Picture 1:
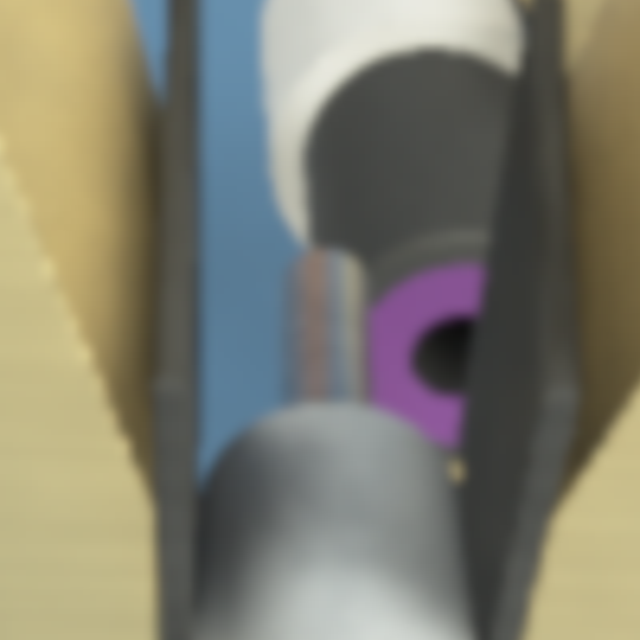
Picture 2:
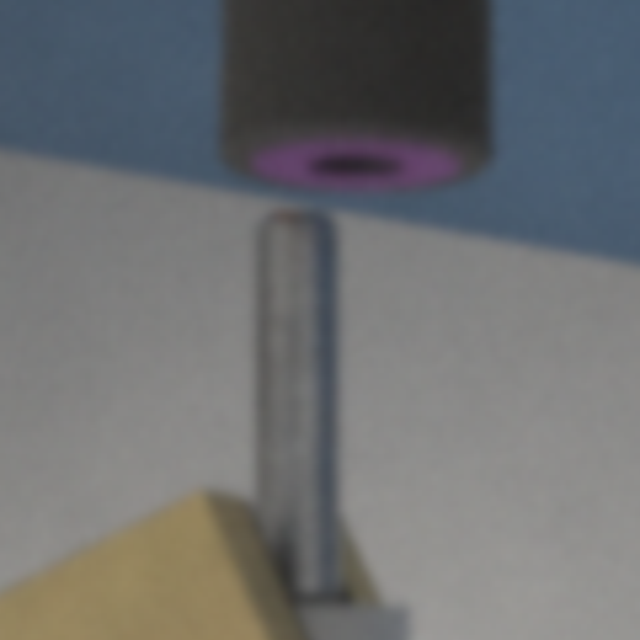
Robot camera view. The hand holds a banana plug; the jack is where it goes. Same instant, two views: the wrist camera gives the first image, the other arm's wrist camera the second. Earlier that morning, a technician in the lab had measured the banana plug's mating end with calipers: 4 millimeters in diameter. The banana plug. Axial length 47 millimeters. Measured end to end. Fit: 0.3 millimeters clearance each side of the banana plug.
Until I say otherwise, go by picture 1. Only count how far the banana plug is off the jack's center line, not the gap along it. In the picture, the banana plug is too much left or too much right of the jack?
Too much left

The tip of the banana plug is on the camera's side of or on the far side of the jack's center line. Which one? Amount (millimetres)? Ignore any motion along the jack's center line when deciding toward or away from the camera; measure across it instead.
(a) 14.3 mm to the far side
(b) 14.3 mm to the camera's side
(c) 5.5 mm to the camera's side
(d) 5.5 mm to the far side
c

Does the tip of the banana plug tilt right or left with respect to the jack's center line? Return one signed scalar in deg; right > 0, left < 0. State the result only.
+2
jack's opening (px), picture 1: [459, 356]
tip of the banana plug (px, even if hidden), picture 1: [323, 281]
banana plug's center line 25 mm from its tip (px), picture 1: [331, 619]
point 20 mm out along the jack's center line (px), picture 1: [504, 619]
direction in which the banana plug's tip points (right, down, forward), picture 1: [0.02, -0.61, 0.79]
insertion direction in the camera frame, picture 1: [-0.02, -0.61, 0.79]
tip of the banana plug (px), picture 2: [298, 214]
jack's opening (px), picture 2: [356, 165]
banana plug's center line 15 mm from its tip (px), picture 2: [297, 537]
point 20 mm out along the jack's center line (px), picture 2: [353, 626]
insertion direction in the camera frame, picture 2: [0.02, -0.93, 0.37]
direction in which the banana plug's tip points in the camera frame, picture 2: [0.01, -0.94, 0.33]
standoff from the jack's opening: 0.8 mm
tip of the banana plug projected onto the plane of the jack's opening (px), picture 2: [298, 198]
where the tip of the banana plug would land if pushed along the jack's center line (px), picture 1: [322, 272]

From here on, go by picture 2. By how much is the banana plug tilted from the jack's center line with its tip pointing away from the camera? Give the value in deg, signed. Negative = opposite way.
-2

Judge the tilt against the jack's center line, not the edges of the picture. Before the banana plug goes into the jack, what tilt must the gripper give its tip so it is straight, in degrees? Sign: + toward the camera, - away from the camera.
-2°

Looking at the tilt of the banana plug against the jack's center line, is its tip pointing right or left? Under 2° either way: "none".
none
